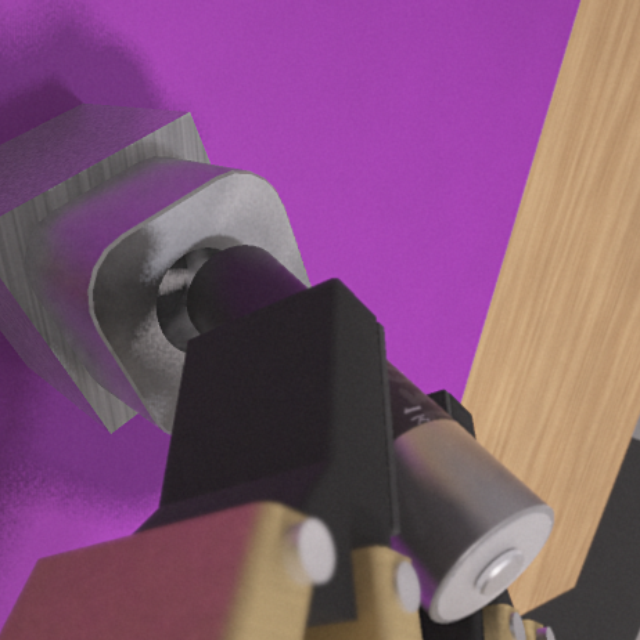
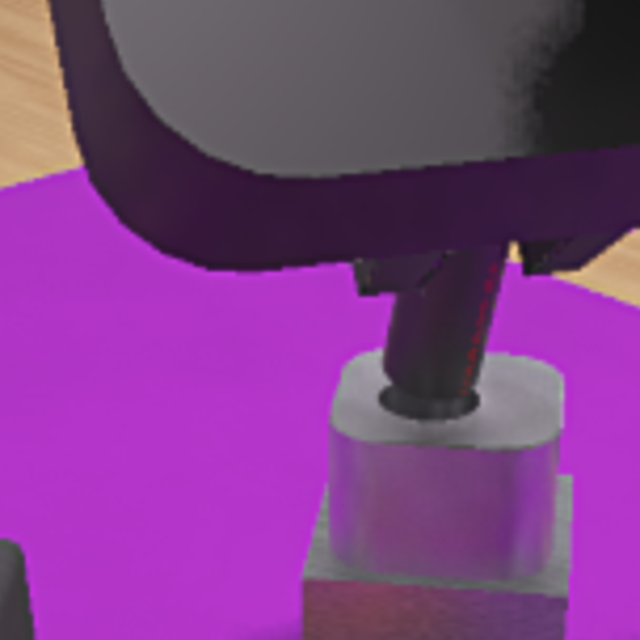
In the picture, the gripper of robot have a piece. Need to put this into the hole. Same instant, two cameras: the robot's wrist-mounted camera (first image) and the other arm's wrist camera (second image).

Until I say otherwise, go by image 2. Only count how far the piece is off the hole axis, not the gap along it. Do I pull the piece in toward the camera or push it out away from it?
Pull it in toward the camera, 4.2 mm.
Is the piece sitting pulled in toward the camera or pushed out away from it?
Pushed out away from the camera, 4.2 mm.
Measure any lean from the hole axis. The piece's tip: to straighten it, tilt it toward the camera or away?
Toward, by 13.7°.
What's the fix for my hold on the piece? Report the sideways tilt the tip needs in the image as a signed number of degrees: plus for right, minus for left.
8.5°
